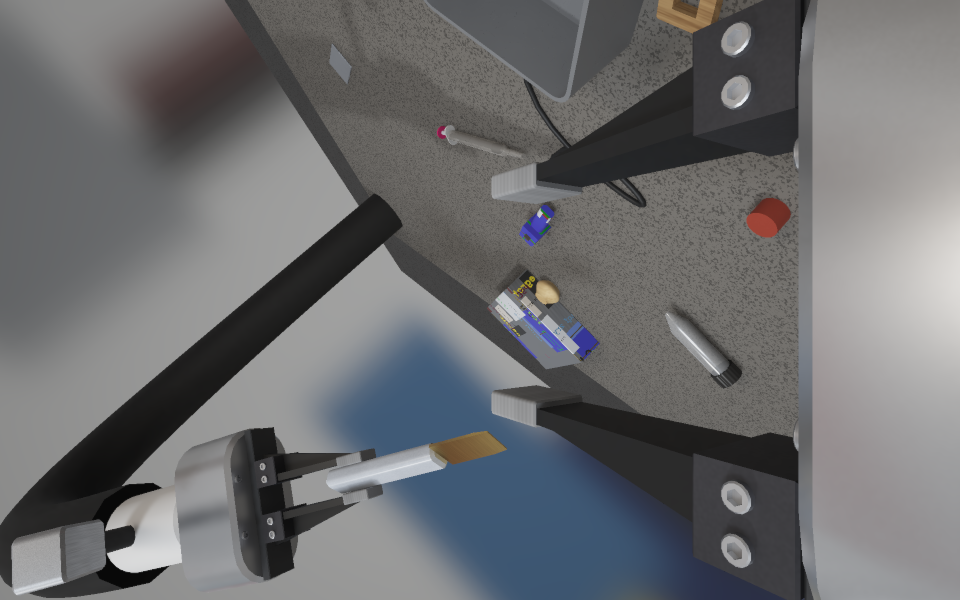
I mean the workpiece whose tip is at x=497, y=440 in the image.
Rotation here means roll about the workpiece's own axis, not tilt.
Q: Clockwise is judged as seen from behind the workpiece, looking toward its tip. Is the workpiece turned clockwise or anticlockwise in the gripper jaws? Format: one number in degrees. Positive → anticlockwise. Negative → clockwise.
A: 29
